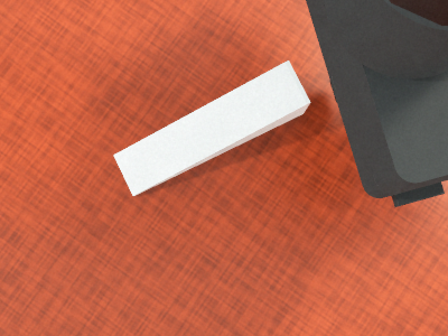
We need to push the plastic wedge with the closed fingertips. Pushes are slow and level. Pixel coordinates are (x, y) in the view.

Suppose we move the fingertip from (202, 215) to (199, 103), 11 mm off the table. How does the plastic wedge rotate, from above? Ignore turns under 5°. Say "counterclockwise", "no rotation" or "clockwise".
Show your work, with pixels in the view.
In the view, it goes mostly up.
The center of mass is at (232, 120).
The push's line passes left of the center of mass.
Pushing up, left of the center of mass, turns it clockwise.
Answer: clockwise
